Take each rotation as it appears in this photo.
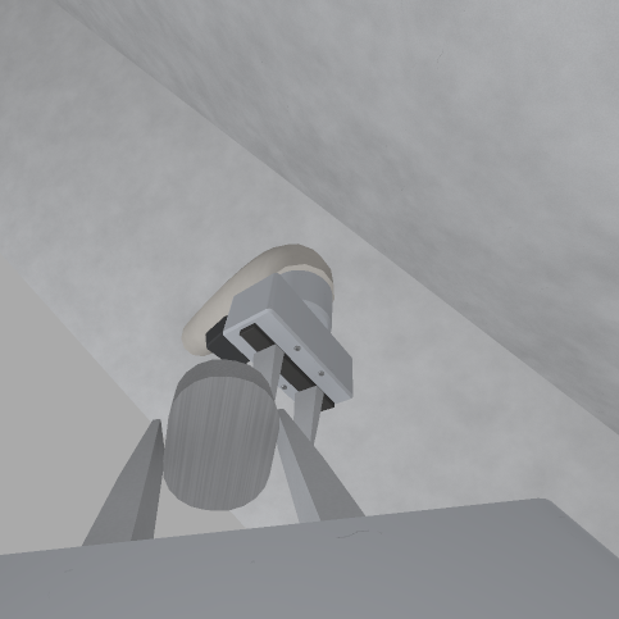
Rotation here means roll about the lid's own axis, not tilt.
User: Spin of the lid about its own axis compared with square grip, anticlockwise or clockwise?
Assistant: Clockwise
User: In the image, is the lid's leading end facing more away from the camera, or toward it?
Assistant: Away
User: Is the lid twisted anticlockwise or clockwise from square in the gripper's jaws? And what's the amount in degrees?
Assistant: Clockwise, 12°
